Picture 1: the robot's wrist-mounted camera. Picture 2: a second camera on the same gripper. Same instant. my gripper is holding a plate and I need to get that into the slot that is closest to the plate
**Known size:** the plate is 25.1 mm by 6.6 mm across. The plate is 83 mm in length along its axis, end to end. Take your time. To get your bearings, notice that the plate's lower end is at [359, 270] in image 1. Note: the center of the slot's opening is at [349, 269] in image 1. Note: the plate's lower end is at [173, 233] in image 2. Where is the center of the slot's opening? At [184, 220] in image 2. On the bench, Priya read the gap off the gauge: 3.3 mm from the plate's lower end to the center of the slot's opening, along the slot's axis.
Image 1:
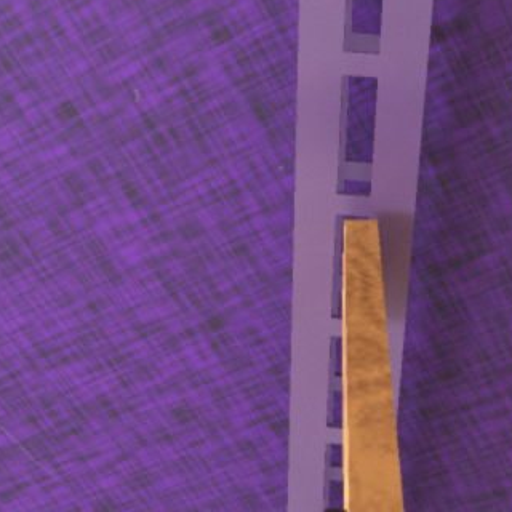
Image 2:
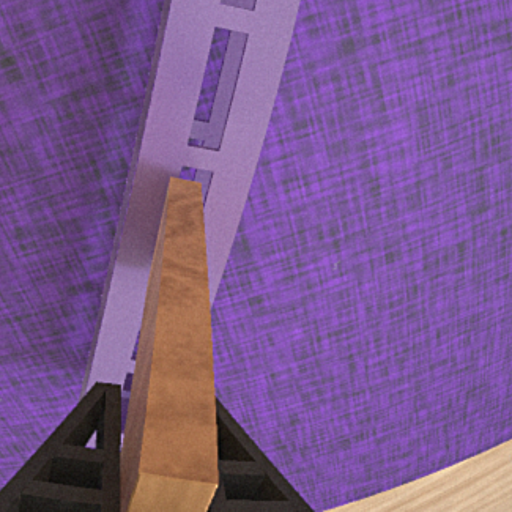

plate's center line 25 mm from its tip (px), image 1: [362, 357]
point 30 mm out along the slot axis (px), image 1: [334, 358]
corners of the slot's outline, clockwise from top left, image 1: [335, 214], [369, 216], [362, 320], [331, 318]
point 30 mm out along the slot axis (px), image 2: [196, 302]
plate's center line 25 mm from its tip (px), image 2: [170, 287]
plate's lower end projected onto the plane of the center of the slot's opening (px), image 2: [172, 226]
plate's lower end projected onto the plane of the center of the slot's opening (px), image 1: [360, 262]
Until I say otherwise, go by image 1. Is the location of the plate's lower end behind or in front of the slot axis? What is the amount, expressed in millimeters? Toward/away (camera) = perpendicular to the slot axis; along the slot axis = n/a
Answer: in front, 2.1 mm
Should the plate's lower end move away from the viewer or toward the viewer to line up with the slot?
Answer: away
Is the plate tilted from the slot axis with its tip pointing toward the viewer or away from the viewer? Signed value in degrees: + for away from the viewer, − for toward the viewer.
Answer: -5.9
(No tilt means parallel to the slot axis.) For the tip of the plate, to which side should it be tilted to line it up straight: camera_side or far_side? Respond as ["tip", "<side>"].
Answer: ["tip", "far_side"]
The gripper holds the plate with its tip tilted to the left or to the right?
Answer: The tip is tilted to the left.
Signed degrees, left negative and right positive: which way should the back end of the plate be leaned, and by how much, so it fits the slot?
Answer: -6.8°
